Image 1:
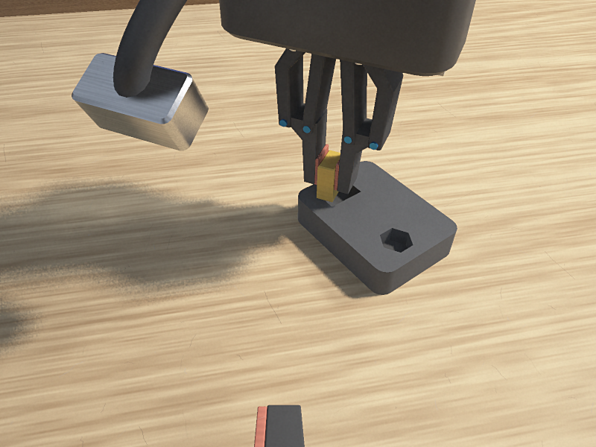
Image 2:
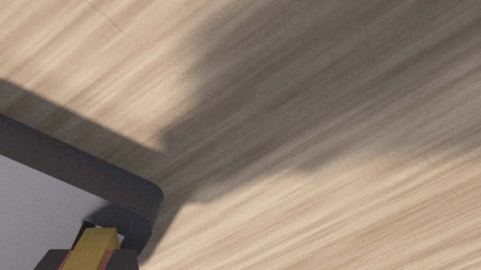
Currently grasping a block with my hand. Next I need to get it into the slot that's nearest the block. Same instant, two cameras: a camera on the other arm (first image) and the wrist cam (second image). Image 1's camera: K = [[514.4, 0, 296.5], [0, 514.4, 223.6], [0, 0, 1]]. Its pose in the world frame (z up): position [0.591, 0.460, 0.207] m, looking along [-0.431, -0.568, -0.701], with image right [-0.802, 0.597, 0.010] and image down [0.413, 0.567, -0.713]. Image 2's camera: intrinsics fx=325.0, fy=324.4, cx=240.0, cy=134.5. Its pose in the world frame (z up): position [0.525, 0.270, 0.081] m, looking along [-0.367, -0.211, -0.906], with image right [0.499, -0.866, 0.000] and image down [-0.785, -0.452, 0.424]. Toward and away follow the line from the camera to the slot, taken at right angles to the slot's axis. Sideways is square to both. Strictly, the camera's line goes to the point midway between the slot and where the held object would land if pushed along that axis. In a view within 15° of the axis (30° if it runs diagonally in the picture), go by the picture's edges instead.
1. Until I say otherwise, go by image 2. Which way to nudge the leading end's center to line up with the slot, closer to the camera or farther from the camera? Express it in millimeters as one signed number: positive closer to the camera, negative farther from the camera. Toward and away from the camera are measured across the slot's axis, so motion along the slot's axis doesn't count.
-5
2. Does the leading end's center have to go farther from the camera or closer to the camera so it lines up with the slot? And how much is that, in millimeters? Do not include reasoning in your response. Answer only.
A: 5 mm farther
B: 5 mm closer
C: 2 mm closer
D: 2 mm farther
A
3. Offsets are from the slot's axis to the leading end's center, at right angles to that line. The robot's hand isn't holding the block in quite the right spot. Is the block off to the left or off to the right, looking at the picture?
It's off to the right.
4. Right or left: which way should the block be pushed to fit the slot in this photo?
It should be pushed to the left.
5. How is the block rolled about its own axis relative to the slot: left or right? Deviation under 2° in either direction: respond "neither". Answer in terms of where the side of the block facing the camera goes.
Left
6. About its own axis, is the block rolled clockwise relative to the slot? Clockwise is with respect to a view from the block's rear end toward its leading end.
No
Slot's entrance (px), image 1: (338, 192)
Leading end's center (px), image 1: (329, 192)
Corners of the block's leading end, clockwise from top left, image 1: (327, 182), (341, 186), (331, 202), (318, 198)
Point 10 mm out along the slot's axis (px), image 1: (339, 180)
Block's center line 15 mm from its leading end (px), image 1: (330, 174)
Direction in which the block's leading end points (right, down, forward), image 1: [0.00, 0.72, 0.69]
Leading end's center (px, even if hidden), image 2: (106, 245)
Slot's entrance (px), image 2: (94, 250)
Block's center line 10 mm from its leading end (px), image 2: (96, 266)
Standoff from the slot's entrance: 0 mm
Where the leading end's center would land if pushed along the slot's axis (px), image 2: (106, 245)
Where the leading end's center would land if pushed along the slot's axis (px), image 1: (329, 192)
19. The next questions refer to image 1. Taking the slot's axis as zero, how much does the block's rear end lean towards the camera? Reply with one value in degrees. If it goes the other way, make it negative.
-1
